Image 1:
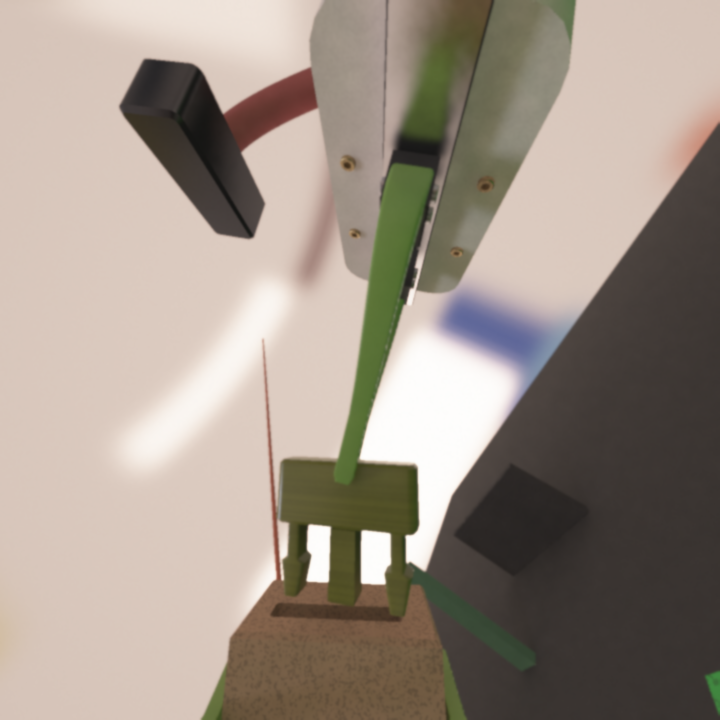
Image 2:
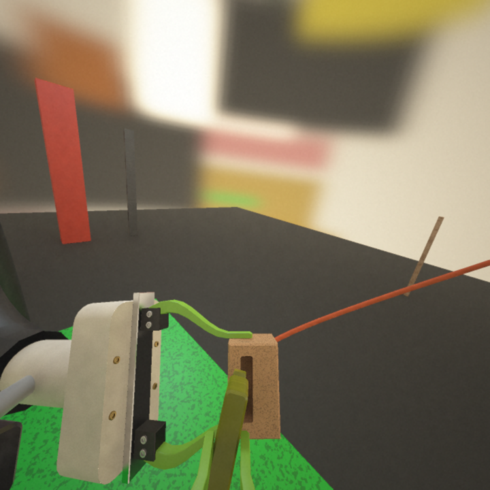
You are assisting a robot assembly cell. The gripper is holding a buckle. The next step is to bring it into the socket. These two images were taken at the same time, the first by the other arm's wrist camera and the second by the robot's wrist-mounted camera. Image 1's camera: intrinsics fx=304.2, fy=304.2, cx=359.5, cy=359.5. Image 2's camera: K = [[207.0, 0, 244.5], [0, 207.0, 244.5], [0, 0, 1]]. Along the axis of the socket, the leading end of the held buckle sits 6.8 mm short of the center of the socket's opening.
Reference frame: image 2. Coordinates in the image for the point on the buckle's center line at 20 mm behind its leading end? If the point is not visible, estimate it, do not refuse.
(230, 421)

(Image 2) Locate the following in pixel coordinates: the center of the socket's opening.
(246, 388)

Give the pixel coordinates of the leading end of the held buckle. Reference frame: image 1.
(345, 598)

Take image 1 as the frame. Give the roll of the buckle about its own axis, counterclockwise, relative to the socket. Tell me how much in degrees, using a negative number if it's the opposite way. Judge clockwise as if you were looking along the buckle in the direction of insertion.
-13

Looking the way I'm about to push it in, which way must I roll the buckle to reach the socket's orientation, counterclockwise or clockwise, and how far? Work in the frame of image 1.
Counterclockwise, 13°.

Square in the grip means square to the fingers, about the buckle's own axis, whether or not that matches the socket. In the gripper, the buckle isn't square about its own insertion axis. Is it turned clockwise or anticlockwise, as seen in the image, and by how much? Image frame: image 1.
clockwise, 13°

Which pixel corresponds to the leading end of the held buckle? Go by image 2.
(233, 400)

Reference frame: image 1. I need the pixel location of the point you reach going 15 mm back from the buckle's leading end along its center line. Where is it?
(346, 537)

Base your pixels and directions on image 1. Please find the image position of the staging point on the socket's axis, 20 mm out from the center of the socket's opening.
(338, 535)

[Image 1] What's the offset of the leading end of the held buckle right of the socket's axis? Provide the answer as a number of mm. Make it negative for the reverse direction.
2

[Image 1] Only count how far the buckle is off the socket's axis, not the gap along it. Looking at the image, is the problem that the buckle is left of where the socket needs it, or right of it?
It's right of it.

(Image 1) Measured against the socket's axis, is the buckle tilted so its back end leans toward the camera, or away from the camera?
Toward

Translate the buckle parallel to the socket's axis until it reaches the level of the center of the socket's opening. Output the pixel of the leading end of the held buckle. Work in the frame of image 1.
(344, 628)

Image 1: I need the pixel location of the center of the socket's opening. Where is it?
(336, 611)

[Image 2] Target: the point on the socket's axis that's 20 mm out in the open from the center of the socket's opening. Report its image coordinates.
(247, 406)

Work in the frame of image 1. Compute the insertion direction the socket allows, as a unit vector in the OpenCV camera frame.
[-0.01, 0.97, -0.26]

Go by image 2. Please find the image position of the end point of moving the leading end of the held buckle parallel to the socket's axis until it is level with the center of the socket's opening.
(234, 394)

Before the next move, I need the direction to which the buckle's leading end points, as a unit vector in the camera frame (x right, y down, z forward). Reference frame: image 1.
[-0.01, 0.98, -0.21]

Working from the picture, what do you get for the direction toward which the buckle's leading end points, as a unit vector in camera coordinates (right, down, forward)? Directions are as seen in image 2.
[0.04, 0.20, 0.98]

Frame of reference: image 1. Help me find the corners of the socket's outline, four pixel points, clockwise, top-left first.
(277, 602), (400, 607), (402, 622), (268, 616)

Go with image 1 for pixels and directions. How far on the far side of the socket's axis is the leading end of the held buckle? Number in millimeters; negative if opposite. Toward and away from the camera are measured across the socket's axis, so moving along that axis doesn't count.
-8

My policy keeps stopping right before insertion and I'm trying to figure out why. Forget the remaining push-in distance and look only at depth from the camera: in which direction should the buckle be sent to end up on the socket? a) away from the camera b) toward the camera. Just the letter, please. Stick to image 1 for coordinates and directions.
a

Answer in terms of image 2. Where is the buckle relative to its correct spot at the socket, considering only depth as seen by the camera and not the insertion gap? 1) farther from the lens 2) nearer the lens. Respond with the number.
1

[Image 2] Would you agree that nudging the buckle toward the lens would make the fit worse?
No
